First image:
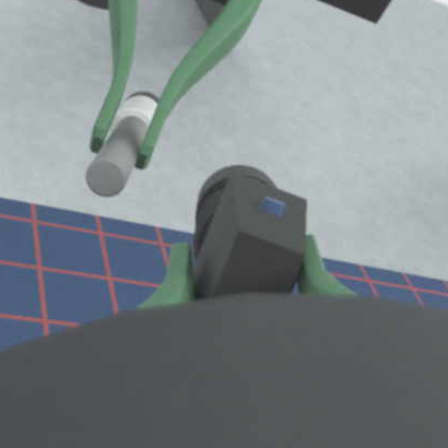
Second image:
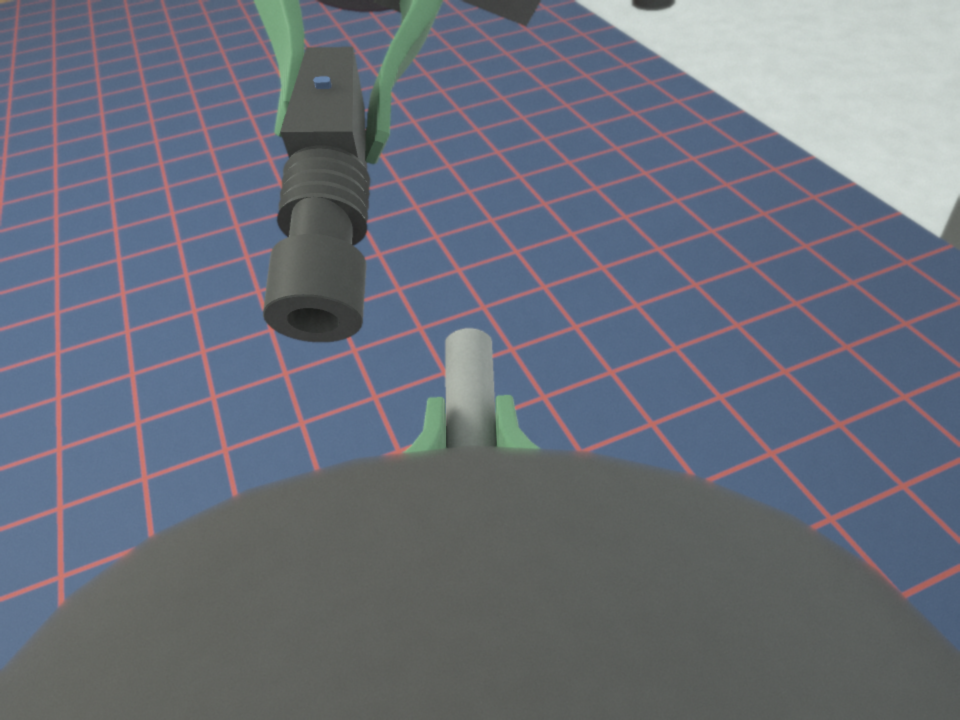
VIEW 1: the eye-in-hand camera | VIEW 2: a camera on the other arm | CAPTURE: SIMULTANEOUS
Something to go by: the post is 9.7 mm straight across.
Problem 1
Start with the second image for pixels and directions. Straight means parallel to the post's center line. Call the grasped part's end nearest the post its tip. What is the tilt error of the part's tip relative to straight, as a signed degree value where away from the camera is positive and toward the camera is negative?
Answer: +5°

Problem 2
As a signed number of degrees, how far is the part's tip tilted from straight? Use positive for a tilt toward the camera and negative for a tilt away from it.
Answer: -5°

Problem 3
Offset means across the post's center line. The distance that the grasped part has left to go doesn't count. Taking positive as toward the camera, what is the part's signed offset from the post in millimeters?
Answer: +2 mm

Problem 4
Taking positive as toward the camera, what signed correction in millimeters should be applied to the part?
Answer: -2 mm

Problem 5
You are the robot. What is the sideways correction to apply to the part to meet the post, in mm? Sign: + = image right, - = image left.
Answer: +32 mm

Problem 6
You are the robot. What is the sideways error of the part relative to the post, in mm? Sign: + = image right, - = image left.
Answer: -32 mm
